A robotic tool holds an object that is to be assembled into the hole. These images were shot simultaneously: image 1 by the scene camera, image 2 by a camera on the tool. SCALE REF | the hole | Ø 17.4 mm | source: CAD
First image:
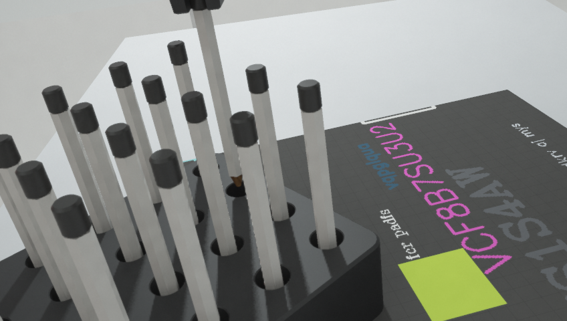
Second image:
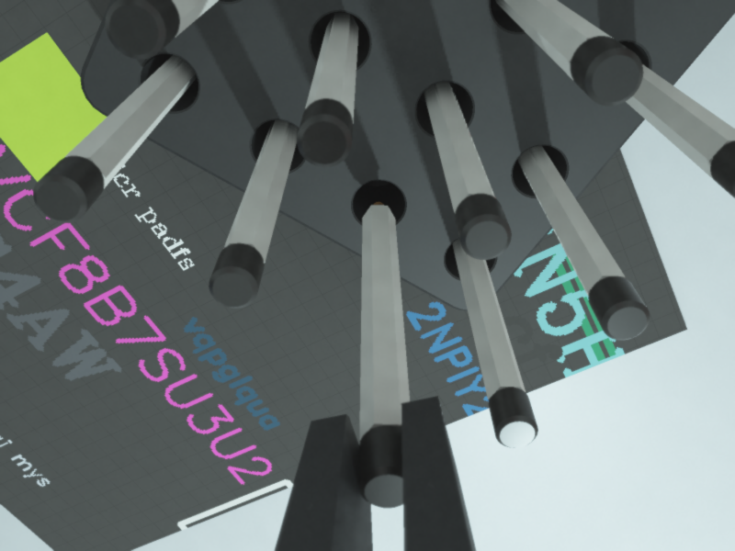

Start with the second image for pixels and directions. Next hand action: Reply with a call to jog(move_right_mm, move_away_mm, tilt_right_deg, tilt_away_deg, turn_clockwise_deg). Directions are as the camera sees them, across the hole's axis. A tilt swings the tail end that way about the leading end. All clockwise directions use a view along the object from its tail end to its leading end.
jog(0.1, 1.2, 0, 0, 0)

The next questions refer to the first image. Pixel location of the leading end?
[239, 189]

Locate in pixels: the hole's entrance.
[240, 188]

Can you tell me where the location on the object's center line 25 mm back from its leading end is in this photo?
[232, 154]

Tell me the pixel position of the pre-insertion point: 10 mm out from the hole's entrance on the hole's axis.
[237, 174]

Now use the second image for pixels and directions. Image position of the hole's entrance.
[378, 205]

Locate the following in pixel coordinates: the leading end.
[378, 202]

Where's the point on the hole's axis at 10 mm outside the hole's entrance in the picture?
[379, 218]

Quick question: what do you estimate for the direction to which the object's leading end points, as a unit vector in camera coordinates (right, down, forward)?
[0.00, -0.50, 0.86]

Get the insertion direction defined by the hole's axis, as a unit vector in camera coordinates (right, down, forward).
[0.00, -0.51, 0.86]

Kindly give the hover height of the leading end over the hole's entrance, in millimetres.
0.2

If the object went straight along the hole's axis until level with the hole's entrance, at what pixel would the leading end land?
[378, 202]

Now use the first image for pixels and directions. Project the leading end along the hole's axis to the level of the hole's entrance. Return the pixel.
[239, 189]
